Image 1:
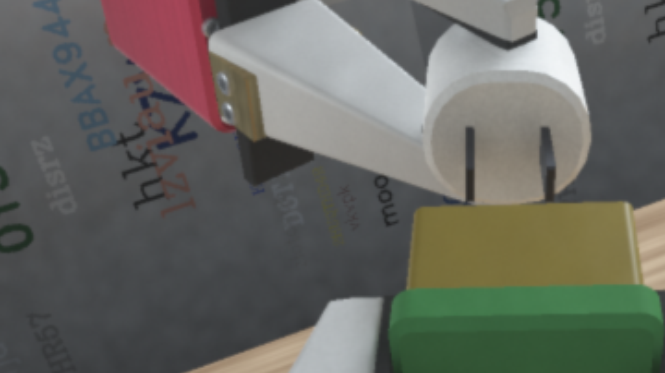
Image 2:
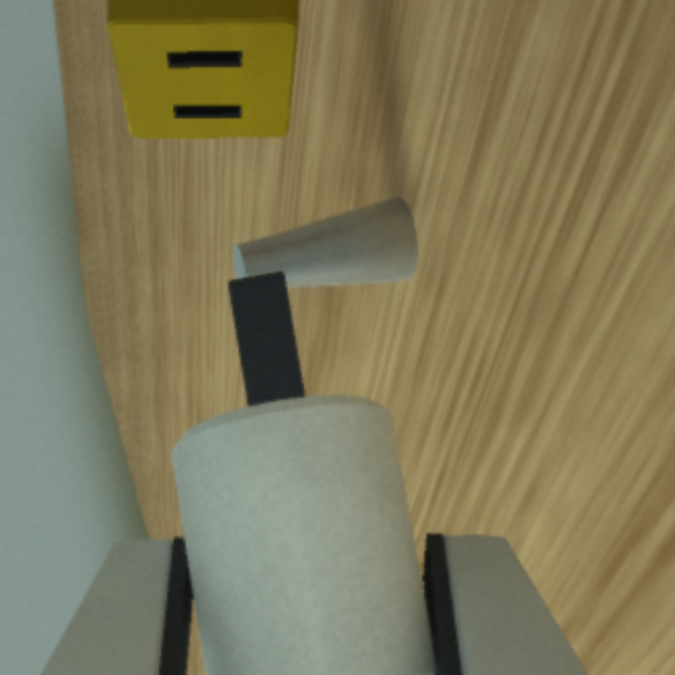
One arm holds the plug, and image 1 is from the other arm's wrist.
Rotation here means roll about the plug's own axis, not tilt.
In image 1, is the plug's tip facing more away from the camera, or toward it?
toward
